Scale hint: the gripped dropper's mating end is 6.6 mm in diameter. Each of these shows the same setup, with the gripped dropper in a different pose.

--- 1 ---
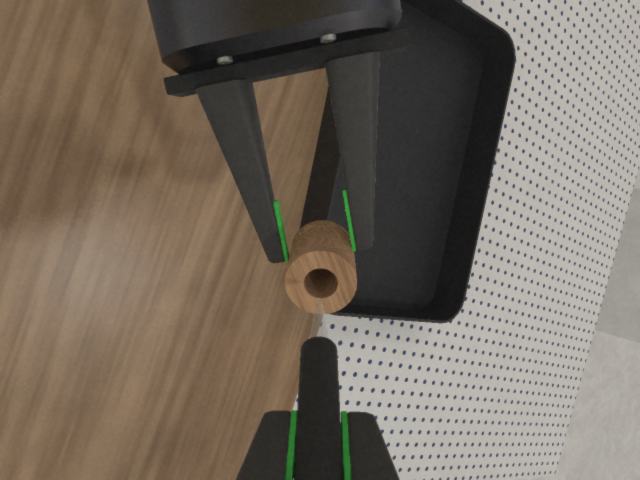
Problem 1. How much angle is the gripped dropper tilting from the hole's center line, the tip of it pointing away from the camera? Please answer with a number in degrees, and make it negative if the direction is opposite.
-4
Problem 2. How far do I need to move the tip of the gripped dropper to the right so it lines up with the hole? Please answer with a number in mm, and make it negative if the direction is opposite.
0
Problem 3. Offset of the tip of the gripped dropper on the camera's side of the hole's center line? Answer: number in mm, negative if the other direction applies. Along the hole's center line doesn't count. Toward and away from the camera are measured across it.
0
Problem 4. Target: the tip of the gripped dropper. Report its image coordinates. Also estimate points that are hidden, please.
[319, 301]
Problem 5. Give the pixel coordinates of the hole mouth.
[320, 283]
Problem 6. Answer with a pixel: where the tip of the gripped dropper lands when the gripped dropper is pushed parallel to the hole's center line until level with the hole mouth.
[320, 283]
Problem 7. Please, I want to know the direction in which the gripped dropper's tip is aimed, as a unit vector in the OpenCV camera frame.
[0.00, -0.46, 0.89]

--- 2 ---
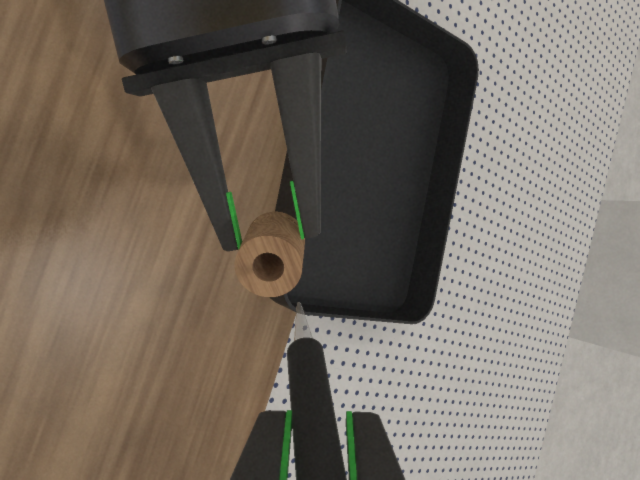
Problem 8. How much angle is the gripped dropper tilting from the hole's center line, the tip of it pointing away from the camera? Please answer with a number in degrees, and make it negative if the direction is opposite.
-4
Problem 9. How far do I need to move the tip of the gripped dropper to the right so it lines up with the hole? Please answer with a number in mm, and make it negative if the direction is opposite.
-13
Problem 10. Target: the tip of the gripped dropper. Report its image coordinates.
[298, 303]
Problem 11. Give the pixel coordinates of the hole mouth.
[268, 267]
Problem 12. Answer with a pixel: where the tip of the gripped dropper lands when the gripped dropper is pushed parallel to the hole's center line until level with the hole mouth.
[302, 271]
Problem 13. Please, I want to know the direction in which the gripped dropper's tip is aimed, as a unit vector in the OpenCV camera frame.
[-0.11, -0.45, 0.89]
